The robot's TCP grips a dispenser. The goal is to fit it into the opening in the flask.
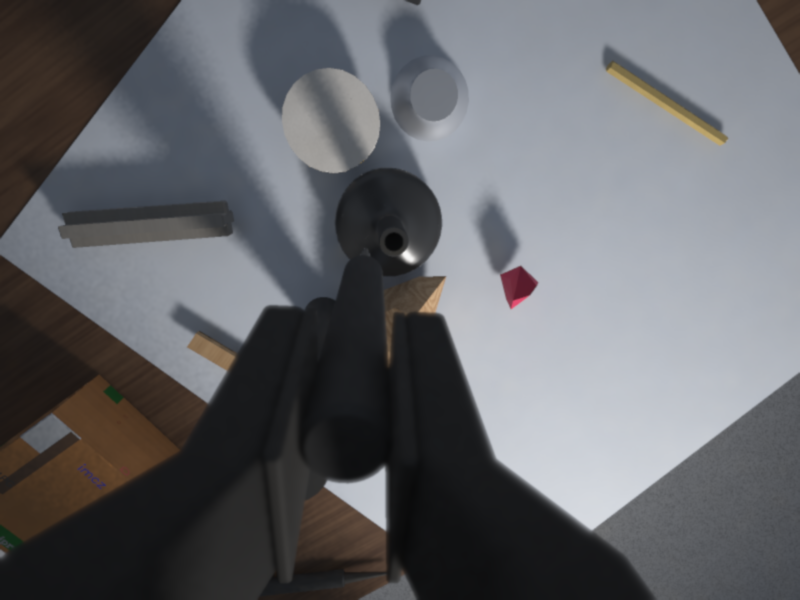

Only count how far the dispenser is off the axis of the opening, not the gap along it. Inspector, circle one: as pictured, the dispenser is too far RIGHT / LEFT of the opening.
Left
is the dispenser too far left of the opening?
yes
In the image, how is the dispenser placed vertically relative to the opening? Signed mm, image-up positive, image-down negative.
+2.1 mm
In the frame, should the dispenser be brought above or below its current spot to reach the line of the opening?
Below
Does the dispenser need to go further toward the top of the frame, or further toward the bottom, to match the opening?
Further toward the bottom
